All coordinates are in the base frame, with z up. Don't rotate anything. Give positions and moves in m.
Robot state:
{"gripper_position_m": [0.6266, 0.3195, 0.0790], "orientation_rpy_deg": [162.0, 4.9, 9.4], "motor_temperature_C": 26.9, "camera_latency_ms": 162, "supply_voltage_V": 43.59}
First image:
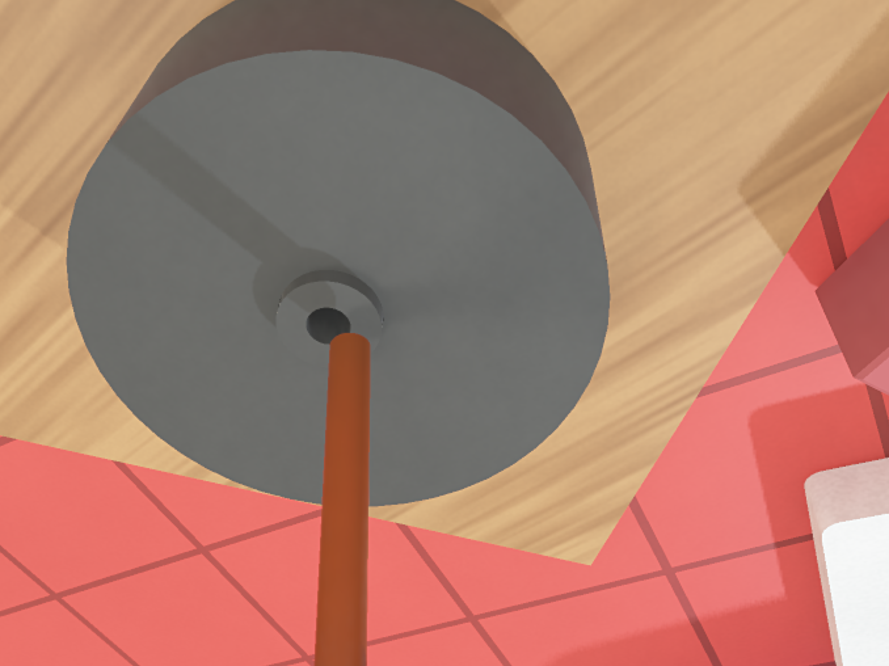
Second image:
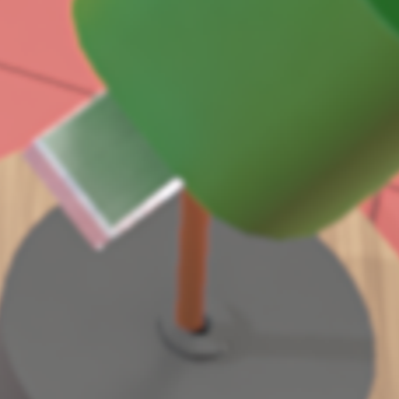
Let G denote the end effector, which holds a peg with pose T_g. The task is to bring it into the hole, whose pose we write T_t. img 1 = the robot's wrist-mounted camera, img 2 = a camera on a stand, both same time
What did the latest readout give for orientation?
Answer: [162.0, 4.9, 9.4]
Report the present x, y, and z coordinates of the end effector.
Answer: [0.6266, 0.3195, 0.0790]
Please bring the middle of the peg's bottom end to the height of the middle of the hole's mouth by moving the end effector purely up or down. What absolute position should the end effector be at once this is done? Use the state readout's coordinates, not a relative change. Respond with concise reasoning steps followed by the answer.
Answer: Now at [0.6266, 0.3195, 0.0790]
Move by [0.0000, 0.0000, -0.0032]
x: 0.6266 + 0.0000 = 0.6266
y: 0.3195 + 0.0000 = 0.3195
z: 0.0790 - 0.0032 = 0.0758
Answer: [0.6266, 0.3195, 0.0758]
